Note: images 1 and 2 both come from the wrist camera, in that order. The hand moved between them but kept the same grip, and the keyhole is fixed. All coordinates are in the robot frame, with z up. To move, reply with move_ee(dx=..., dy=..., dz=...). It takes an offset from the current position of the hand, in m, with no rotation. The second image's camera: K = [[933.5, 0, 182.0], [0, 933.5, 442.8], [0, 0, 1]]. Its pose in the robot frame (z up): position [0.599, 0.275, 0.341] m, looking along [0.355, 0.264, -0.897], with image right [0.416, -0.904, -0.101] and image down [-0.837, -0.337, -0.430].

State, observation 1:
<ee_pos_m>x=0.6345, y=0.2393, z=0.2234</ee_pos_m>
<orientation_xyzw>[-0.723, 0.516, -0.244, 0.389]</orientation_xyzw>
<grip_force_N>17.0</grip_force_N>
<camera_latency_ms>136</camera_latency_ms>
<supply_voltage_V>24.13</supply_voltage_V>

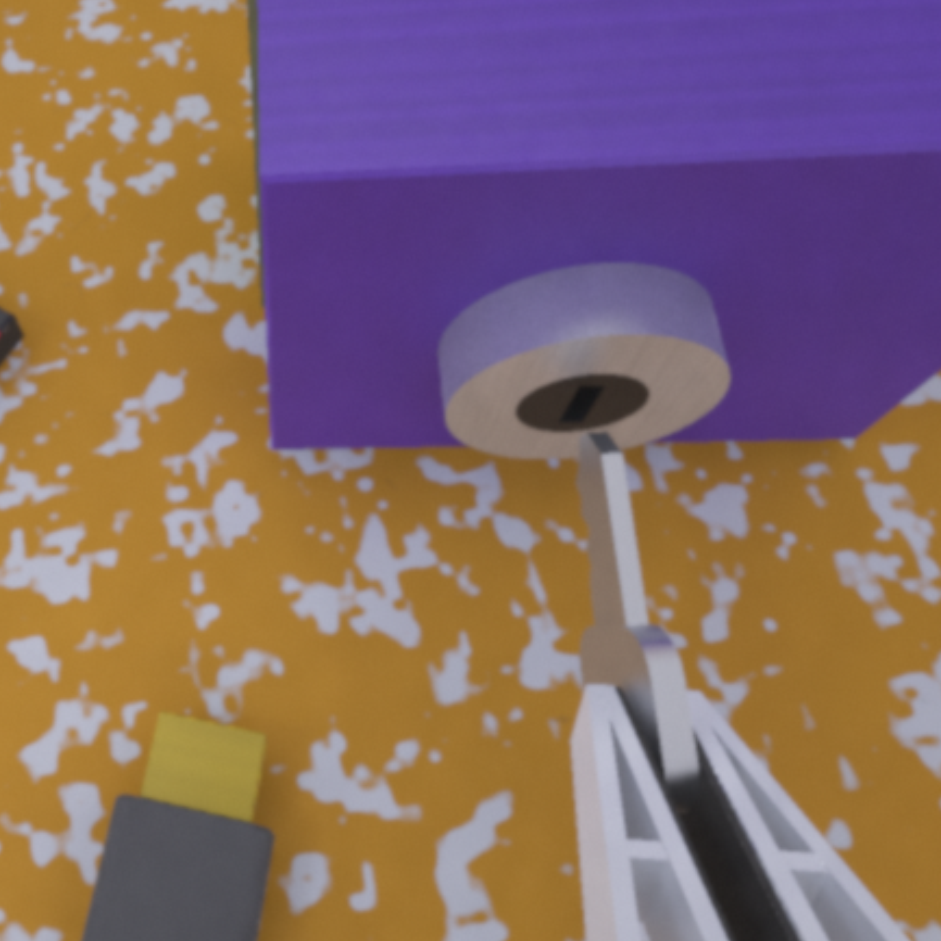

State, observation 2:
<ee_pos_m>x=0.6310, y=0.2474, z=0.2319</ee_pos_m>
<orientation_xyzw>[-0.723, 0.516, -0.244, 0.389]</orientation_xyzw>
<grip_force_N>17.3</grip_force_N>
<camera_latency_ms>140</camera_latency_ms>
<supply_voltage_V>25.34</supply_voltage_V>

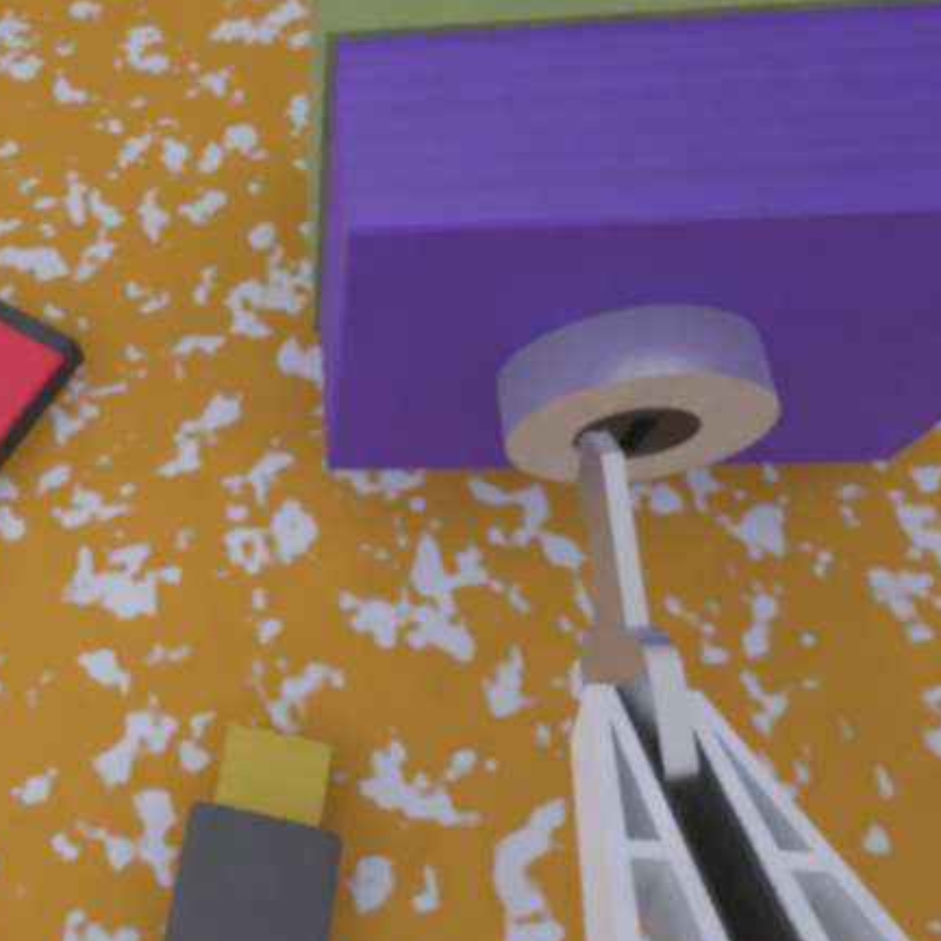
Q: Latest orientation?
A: [-0.723, 0.516, -0.244, 0.389]
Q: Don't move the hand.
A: move_ee(dx=0.0000, dy=0.0000, dz=0.0000)
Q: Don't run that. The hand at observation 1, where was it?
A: x=0.6345, y=0.2393, z=0.2234
